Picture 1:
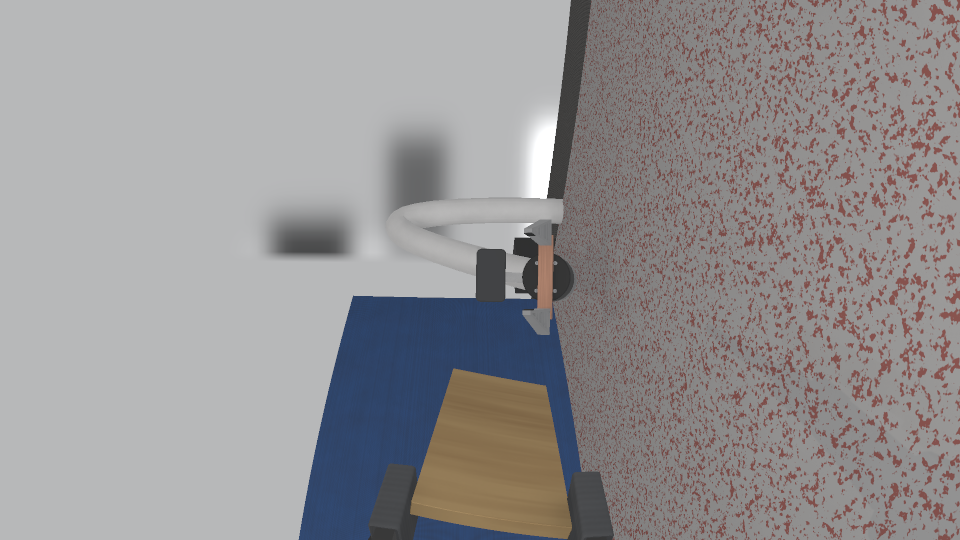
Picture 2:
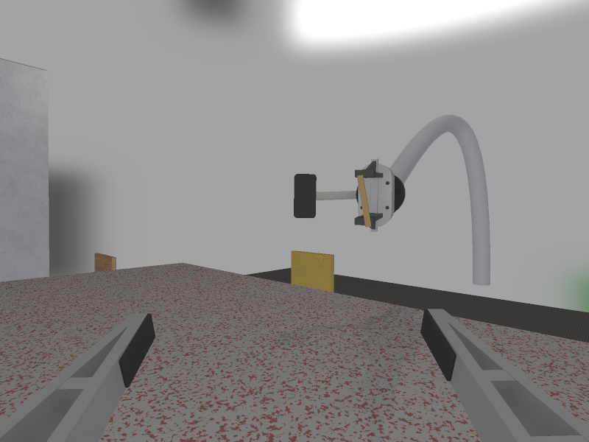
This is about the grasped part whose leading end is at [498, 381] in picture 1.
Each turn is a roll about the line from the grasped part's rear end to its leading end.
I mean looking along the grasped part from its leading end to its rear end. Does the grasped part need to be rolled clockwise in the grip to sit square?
Yes

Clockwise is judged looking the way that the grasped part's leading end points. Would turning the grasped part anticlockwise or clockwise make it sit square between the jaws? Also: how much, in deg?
Anticlockwise, 9.5°

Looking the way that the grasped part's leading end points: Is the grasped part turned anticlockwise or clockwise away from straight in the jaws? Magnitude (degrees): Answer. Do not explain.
Clockwise, 9.5°
